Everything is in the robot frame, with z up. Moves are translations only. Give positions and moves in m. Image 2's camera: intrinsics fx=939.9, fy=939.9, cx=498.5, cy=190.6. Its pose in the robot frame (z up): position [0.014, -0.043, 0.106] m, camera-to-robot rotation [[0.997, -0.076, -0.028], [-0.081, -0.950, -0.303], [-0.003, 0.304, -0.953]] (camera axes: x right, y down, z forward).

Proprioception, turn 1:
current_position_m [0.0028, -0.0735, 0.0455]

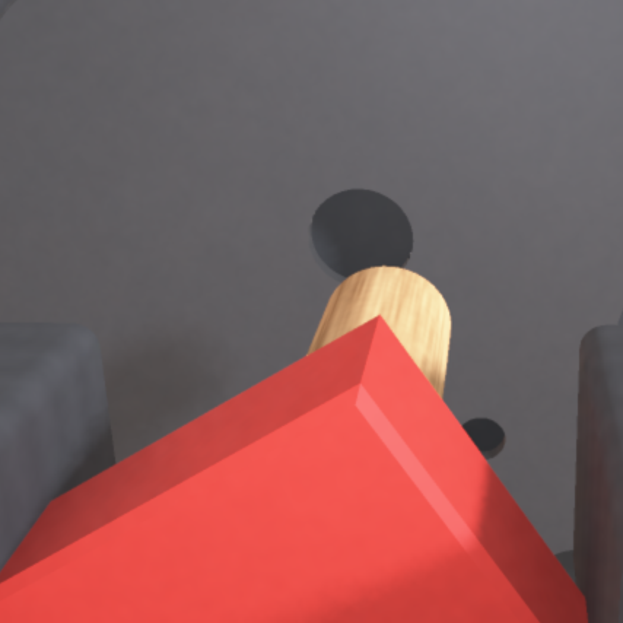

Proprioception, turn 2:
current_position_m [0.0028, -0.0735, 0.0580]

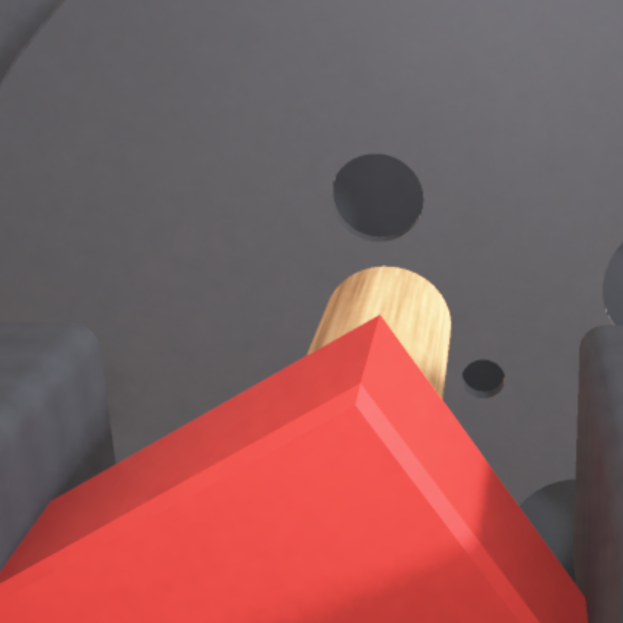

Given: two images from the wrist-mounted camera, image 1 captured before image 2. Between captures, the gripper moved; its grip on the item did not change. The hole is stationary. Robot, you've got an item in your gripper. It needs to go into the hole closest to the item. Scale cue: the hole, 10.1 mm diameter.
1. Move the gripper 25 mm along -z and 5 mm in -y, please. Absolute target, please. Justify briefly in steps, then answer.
Now at [0.0028, -0.0735, 0.0580]
Move by [0.0000, -0.0050, -0.0250]
x: 0.0028 + 0.0000 = 0.0028
y: -0.0735 - 0.0050 = -0.0785
z: 0.0580 - 0.0250 = 0.0330
So: [0.0028, -0.0785, 0.0330]

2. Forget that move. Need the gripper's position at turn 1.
[0.0028, -0.0735, 0.0455]
